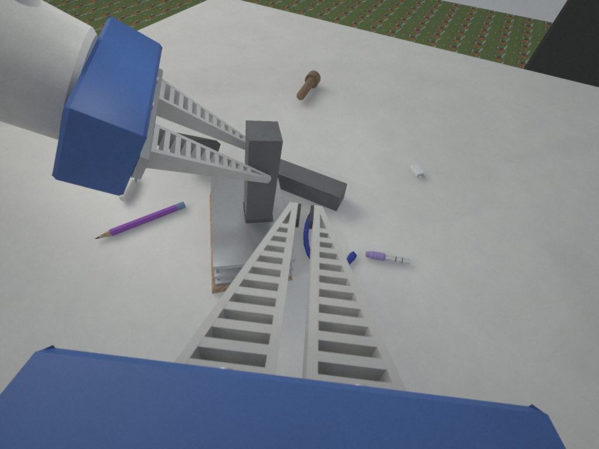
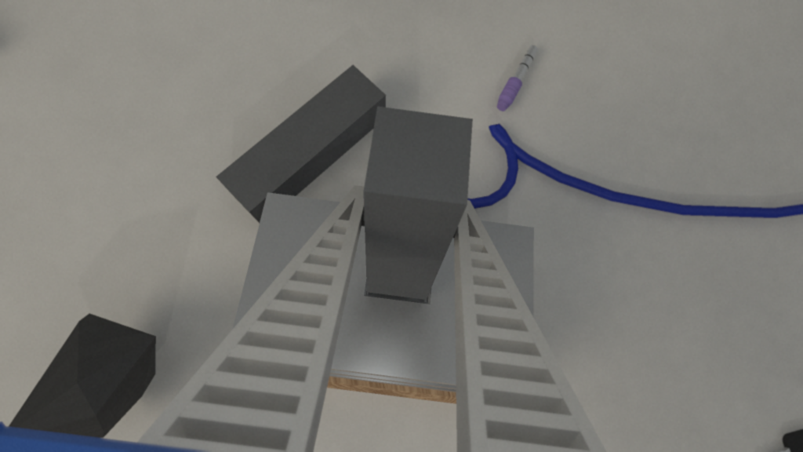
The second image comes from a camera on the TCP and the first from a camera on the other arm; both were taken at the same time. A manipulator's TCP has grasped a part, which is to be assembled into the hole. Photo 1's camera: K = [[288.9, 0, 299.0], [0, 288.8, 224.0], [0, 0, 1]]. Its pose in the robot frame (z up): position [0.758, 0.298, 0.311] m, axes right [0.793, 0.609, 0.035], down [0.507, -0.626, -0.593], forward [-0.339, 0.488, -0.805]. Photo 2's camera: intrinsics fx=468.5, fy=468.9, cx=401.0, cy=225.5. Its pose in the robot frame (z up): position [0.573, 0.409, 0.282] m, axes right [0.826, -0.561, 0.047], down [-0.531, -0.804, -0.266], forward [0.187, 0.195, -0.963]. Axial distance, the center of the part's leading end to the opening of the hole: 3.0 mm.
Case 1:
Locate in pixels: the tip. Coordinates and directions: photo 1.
(257, 209)
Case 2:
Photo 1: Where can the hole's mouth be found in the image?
(258, 211)
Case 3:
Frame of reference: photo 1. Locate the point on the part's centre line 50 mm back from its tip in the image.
(260, 176)
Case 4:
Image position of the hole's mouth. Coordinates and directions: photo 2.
(400, 268)
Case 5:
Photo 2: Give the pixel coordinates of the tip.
(400, 267)
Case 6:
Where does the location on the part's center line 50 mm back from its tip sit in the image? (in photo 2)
(407, 226)
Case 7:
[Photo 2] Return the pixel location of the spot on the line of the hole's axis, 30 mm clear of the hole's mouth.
(405, 246)
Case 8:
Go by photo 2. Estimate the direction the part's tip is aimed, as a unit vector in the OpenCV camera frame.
[-0.06, 0.39, 0.92]
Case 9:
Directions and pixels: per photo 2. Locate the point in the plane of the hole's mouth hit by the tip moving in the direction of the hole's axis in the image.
(399, 269)
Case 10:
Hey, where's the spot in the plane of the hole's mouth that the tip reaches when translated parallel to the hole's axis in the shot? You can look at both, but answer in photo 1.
(257, 211)
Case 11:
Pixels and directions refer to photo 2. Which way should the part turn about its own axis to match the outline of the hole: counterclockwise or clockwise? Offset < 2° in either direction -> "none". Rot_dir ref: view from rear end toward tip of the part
none
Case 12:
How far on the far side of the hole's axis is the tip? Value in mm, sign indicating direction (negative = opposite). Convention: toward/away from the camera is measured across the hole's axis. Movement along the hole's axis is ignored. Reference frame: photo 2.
-0.7
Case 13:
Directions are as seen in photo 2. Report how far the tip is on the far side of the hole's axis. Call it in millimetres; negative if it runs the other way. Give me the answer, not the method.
-0.7
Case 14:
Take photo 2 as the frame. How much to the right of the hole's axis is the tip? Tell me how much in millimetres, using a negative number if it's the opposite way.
-0.5
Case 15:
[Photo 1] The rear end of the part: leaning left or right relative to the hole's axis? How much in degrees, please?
0°
